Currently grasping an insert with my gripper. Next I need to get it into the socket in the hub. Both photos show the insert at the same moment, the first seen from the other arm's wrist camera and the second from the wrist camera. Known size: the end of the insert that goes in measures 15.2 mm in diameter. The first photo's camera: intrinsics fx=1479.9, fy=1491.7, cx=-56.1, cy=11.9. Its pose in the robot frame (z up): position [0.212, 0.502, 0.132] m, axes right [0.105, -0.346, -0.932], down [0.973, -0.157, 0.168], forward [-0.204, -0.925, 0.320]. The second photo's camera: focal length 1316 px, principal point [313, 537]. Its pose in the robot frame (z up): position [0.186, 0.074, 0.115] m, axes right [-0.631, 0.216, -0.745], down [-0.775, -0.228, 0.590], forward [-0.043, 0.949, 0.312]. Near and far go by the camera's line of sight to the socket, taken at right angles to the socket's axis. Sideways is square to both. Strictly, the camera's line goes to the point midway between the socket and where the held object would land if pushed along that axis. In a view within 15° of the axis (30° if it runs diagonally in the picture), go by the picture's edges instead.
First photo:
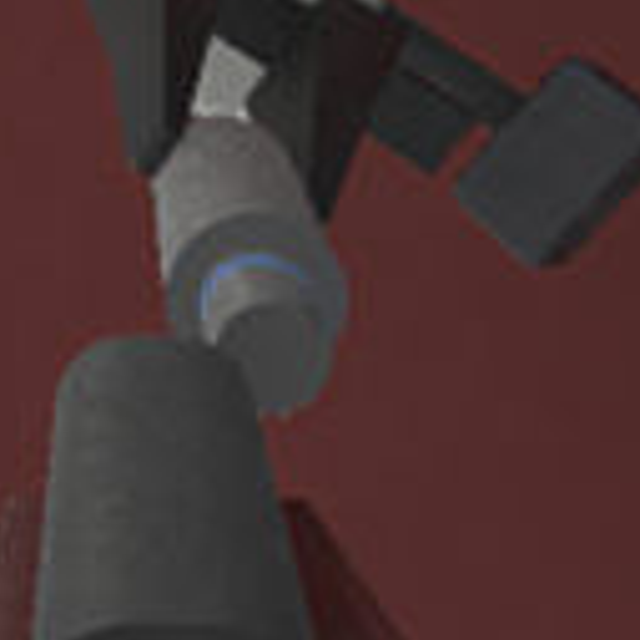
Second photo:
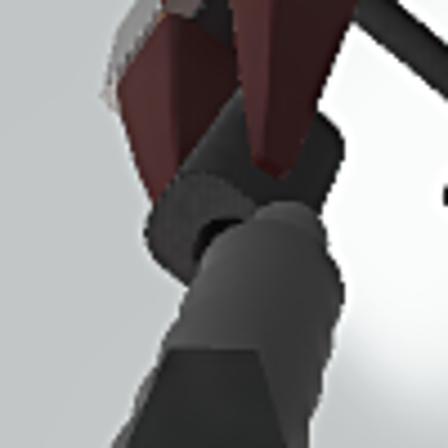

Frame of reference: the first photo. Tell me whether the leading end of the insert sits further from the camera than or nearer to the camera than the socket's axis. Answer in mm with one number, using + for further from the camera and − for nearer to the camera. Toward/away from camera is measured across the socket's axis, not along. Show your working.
The first photo: tip at [271, 358], socket at [155, 434]
The second photo: tip at [289, 239], socket at [231, 255]
Let g be the gap along the axis, d the offset away from the first photo's camera, and s the offset to the right in the first photo
s ≈ 15.4 mm
In the first photo it looks 8.6 mm out along the axis: 0.38 g - 0.92 d + 0.1 s = 8.6
In the second photo it looks 7.7 mm across the axis (right is positive): -0.95 d + 0.31 s = 7.7
Solving: g = 11.1 mm, d = -3.1 mm
=> -3.1
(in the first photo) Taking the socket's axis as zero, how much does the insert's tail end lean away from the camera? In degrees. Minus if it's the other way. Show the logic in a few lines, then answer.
Tip at [271, 358]
50 mm back along its center line: [239, 238]
If it were straight, that would be at [238, 249]
The difference has a component of 10.6 px nearer to the camera
At about 6.23 px/mm, that's 10.6 / 6.23 = 1.7 mm
Its tail end leans asin(1.7 / 50) = 2° that way, so its tip points further from the camera
=> -2
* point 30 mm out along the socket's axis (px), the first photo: [150, 349]
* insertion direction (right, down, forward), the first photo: [-0.11, 0.11, -0.99]
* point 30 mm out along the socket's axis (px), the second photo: [196, 321]
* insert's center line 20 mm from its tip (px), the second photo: [272, 286]
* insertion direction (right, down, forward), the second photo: [0.16, -0.56, 0.82]
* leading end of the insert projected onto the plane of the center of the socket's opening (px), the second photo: [299, 217]
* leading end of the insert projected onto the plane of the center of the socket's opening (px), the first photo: [281, 391]
